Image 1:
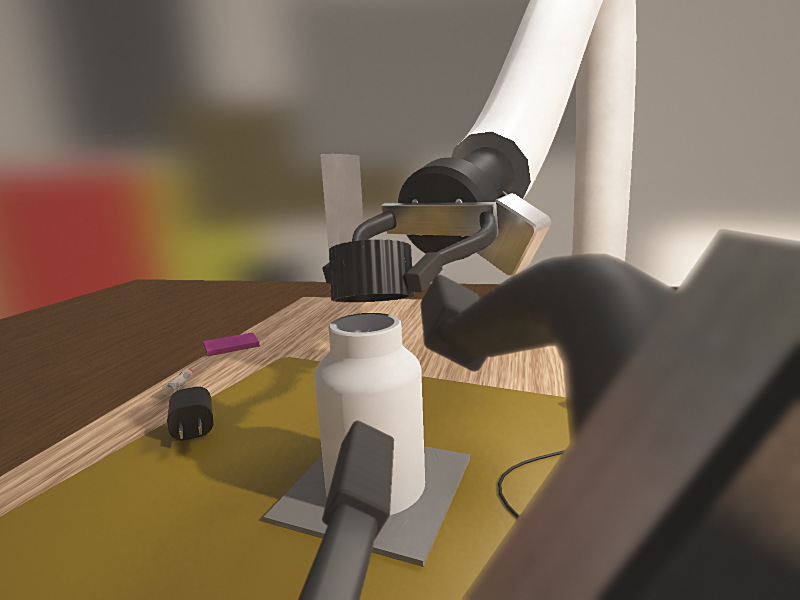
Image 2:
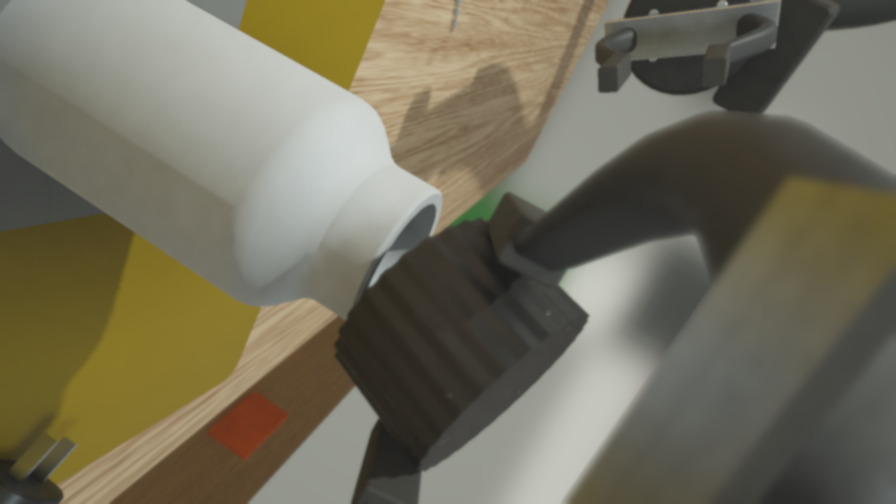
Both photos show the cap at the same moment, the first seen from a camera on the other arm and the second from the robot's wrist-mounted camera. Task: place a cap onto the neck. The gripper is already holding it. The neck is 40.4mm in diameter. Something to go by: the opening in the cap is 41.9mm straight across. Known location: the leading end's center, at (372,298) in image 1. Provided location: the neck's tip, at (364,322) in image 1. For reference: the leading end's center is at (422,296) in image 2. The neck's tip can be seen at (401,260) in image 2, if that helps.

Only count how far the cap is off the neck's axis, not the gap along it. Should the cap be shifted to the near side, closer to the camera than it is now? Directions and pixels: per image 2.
No
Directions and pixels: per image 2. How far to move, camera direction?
10 mm away from the camera.
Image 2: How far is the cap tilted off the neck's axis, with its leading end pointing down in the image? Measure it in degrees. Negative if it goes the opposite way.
-16
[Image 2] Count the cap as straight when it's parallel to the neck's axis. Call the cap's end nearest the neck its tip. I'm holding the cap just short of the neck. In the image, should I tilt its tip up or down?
Down
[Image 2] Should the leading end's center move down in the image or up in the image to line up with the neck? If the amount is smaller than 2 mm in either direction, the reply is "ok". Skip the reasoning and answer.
up
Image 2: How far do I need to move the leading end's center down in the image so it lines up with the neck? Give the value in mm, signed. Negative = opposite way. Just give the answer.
-5
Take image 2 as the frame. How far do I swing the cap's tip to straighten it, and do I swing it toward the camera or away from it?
13°, toward the camera
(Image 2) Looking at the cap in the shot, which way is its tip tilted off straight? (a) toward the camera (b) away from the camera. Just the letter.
b
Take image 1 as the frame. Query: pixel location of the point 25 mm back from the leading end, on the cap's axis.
(370,255)
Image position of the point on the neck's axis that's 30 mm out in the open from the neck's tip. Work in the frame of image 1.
(361,269)
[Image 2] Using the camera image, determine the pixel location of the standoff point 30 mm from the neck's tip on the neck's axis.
(503,322)
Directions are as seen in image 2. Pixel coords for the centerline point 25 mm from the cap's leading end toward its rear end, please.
(495,379)
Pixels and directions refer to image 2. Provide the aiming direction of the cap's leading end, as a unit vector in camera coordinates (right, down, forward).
[-0.63, -0.67, 0.39]
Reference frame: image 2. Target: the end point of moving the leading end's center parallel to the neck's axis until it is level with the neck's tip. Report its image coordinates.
(382,271)
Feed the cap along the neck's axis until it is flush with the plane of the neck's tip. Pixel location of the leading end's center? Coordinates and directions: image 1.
(373,316)
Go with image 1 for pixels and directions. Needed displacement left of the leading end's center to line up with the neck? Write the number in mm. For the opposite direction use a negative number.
5
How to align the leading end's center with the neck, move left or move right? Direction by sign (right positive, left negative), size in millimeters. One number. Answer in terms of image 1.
-5
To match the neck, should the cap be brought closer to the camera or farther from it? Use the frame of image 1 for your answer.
Closer
